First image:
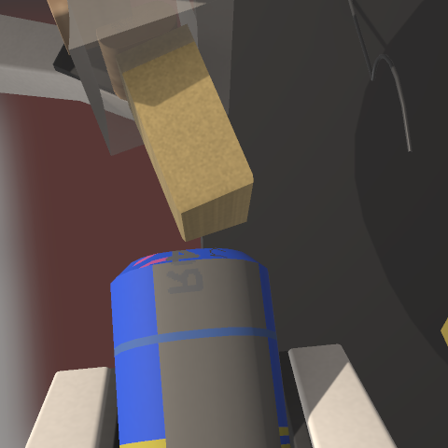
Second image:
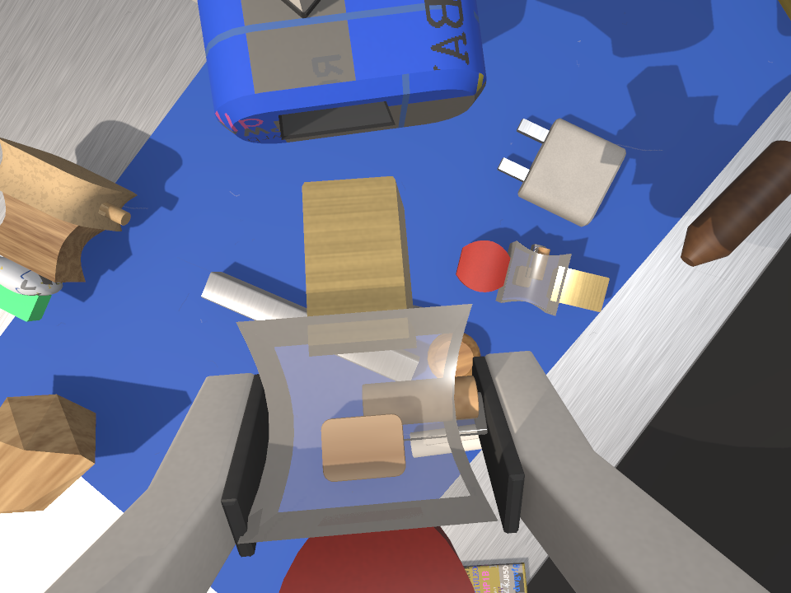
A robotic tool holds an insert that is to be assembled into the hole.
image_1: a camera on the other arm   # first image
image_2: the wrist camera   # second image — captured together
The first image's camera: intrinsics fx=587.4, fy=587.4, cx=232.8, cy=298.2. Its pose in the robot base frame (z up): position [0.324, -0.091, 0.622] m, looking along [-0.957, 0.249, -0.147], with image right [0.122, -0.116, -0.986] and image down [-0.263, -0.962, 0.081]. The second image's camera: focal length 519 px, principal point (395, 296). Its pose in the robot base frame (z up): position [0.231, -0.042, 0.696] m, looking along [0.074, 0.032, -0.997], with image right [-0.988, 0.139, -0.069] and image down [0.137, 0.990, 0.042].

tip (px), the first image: (216, 216)
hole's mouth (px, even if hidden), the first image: (192, 286)
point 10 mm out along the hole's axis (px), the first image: (186, 221)
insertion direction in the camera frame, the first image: [0.11, 0.96, -0.25]
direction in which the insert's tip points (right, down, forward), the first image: [0.38, 0.91, -0.17]
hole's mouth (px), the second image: (335, 121)
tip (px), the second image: (351, 193)
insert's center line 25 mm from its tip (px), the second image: (360, 342)
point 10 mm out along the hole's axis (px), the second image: (345, 185)
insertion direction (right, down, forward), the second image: [-0.14, -0.99, -0.04]
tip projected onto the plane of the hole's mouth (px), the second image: (341, 129)
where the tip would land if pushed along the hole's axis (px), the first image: (224, 284)
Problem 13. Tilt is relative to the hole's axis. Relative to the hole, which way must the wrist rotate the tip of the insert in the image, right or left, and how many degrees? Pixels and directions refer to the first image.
Left, 16 degrees
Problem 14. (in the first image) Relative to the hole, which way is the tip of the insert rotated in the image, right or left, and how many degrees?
Right, 16 degrees
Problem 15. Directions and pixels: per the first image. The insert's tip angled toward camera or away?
away
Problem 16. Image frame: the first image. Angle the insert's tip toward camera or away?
toward
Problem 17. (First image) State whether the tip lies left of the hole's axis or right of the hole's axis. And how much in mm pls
5 mm right
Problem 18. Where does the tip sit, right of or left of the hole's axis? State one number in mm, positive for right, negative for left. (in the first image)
5
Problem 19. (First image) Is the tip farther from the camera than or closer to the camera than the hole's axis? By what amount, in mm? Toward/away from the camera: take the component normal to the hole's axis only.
1 mm farther
